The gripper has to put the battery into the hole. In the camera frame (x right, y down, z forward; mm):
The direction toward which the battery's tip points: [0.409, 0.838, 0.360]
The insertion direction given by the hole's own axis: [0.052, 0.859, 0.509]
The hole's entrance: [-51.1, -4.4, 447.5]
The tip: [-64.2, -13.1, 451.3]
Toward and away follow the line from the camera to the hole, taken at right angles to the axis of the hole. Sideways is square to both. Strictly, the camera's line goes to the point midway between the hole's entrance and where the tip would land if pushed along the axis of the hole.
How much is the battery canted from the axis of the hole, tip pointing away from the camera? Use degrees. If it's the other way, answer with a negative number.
-11
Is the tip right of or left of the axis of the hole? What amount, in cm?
1.12 cm left
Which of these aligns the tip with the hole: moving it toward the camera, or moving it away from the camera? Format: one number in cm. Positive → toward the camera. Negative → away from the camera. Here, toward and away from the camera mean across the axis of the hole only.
0.98
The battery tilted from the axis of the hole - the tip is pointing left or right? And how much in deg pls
20 deg right
